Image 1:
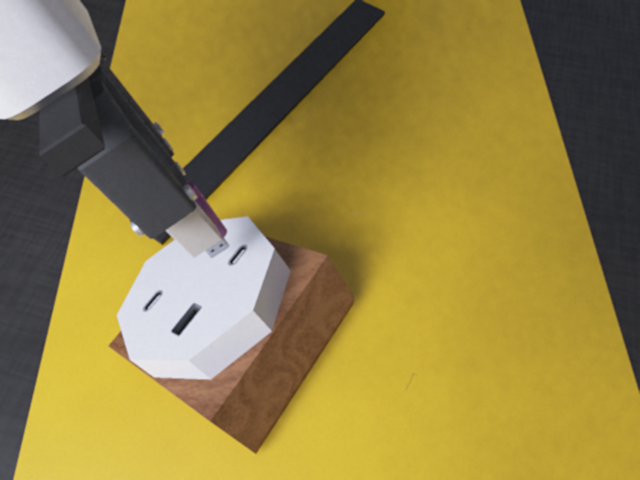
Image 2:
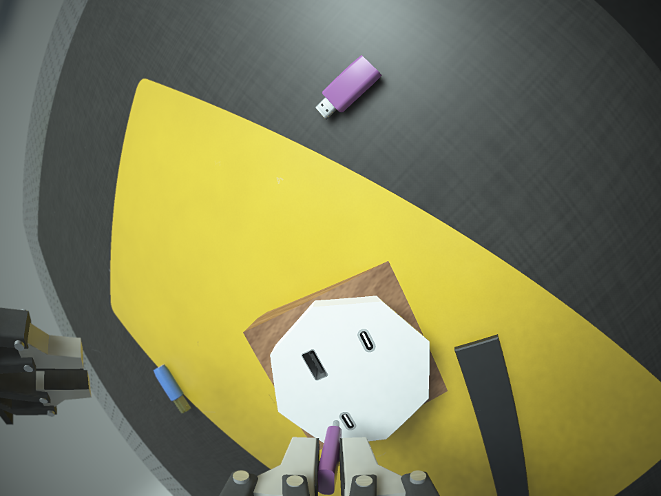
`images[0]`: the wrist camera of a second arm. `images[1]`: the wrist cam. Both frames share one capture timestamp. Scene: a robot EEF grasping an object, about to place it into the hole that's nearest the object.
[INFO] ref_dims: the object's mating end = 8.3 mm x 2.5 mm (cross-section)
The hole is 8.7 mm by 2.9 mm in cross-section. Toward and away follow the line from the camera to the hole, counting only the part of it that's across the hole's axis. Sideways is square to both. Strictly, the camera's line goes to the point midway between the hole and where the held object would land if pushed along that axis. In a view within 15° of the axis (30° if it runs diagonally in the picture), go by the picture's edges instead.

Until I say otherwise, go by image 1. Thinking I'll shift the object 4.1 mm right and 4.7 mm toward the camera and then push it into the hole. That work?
Not yet. That move goes the wrong way. Swing the object's back end 2° left and 7° away from the camera, pivoting on its tip. Twist it 27° counterclockwise, as seen from its back end. Move the object 4.1 mm right and 4.7 mm away from the camera. Then slide it straight in.
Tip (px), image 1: (219, 251)
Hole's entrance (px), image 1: (237, 255)
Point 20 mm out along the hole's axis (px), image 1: (209, 221)
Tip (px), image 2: (336, 427)
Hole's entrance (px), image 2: (347, 421)
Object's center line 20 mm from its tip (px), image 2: (330, 460)
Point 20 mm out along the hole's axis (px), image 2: (350, 448)
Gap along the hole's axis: 10.2 mm
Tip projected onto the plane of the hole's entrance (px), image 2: (335, 414)
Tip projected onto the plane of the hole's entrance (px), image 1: (234, 267)
